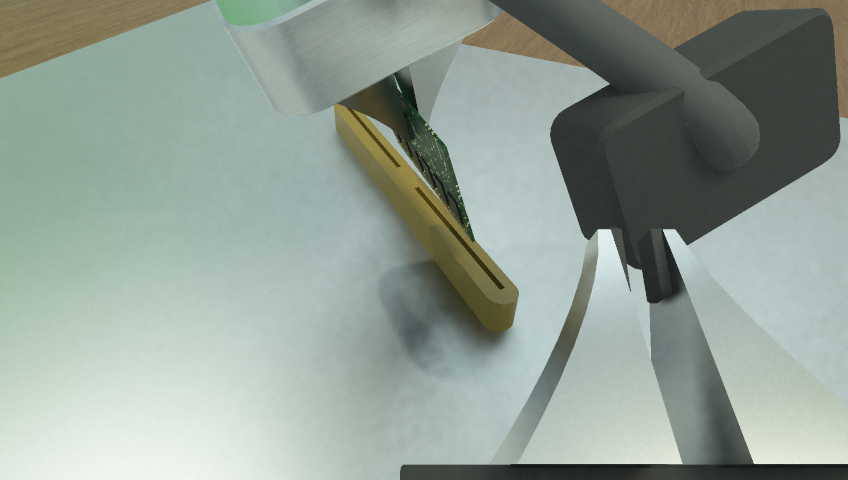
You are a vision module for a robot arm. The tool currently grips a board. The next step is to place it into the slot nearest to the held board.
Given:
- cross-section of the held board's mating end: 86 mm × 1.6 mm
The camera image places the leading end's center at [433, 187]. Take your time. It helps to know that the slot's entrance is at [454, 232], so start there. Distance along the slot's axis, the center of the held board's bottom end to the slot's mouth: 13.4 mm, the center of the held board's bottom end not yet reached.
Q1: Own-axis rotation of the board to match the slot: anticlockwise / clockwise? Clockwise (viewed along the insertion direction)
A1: Anticlockwise
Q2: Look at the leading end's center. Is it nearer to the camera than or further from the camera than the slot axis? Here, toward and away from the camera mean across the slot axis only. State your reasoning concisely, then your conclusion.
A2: Leading end at [433, 187], slot at [454, 232]
Gap along the axis ≈ 13.4 mm
Pushed straight in, it lands at [432, 208]
Its miss has a component of 22.1 px further from the camera
Scale that way ≈ 1.19 px/mm
Offset = 22.1 / 1.19 = 18.6 mm
So: Further
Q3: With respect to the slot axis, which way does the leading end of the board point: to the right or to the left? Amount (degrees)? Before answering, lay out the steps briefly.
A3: Leading end at [433, 187]
50 mm back along its center line: [405, 111]
If it were straight, that would be at [437, 95]
The difference has a component of 30.1 px to the left
At about 2.25 px/mm, that's 30.1 / 2.25 = 13.4 mm
Its top leans asin(13.4 / 50) = 16° that way, so its leading end points to the right
So: Right, 16°
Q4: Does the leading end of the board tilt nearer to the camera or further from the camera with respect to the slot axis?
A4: Further
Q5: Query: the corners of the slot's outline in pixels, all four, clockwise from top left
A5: [415, 188], [419, 187], [503, 286], [498, 288]
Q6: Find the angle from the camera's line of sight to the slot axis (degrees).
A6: 51°
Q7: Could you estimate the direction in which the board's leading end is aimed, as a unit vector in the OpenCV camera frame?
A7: [0.25, 0.60, 0.76]
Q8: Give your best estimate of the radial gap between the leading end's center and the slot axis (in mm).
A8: 22.2 mm
